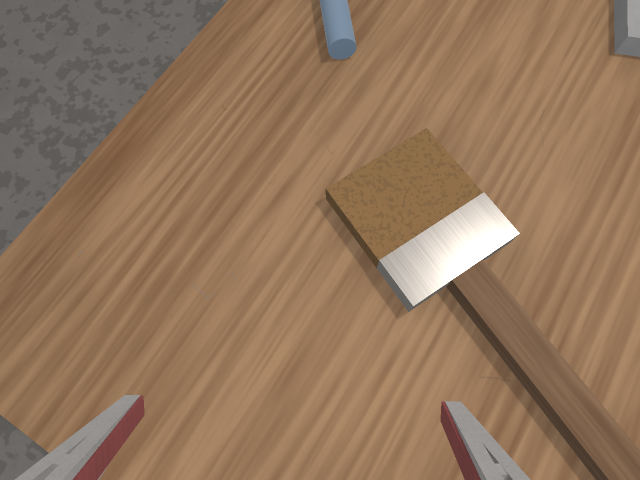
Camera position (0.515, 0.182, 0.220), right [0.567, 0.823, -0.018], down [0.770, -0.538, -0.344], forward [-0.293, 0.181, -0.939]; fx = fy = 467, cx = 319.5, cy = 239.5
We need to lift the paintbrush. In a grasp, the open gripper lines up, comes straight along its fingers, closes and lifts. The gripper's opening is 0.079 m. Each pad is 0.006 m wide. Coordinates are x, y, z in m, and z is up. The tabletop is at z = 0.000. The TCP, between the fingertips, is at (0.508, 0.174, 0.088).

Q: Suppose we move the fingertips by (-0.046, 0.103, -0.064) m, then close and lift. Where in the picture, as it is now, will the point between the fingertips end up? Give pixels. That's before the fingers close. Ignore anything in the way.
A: (433, 188)

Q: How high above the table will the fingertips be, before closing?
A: 0.025 m

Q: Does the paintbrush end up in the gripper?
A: No

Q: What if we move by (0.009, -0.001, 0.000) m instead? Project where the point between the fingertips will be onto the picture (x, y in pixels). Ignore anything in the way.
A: (306, 439)

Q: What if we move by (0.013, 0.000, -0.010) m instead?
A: (319, 448)

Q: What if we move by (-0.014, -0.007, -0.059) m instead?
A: (267, 388)

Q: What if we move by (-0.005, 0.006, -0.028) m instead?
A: (305, 382)

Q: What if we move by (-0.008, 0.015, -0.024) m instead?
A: (320, 360)

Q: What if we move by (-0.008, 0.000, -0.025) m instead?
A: (284, 387)

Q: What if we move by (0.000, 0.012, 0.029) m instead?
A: (329, 372)
